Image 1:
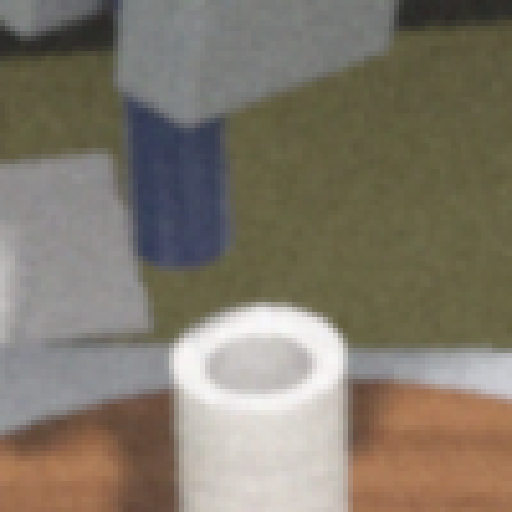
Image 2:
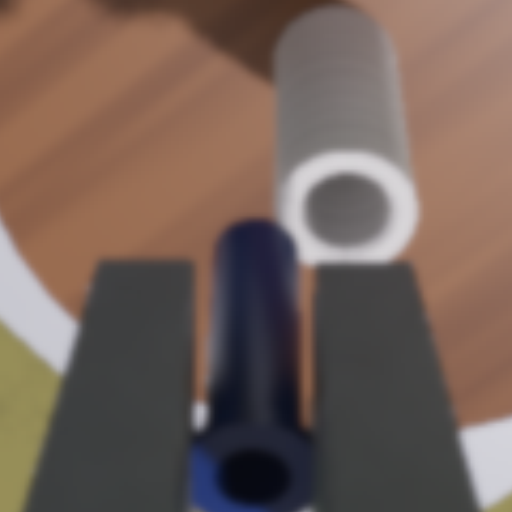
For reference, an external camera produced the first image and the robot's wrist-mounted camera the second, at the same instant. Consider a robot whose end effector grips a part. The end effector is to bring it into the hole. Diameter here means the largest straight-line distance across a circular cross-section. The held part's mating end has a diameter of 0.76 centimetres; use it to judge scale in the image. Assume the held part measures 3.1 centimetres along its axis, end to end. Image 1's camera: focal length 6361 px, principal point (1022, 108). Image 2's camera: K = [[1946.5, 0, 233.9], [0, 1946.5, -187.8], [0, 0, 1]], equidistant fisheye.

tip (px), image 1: (181, 239)
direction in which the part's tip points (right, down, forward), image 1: [-0.03, 0.82, 0.57]
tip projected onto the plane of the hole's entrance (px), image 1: (185, 314)
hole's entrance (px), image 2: (346, 213)
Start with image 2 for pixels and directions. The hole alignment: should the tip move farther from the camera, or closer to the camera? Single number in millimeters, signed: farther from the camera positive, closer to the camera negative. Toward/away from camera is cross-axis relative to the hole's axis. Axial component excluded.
+0.4
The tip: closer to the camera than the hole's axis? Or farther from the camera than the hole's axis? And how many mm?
0.4 mm closer
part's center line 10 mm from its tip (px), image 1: (175, 129)
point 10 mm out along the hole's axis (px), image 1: (254, 250)
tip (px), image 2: (256, 254)
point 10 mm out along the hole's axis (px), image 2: (350, 274)
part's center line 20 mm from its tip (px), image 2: (254, 391)
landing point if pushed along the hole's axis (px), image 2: (256, 212)
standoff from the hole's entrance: 7.0 mm
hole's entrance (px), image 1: (259, 358)
